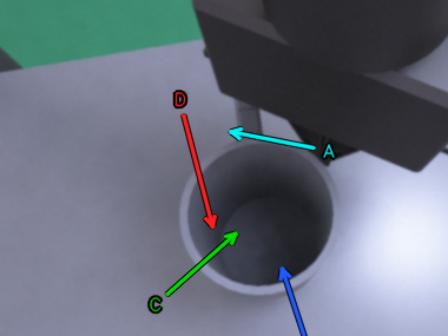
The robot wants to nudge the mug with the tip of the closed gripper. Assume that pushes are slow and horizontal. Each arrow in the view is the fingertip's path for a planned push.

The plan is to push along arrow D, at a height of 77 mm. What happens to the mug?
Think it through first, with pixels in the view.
The push goes from (183, 115) to (212, 226).
In the view, it goes mostly down.
The center of mass is at (265, 222). Projected to the push's height, it's at (262, 210).
The push's line passes left of the center of mass.
Pushing down, left of the center of mass, turns it counterclockwise.
Answer: It slides, and turns counterclockwise by about 40° (seen from above).
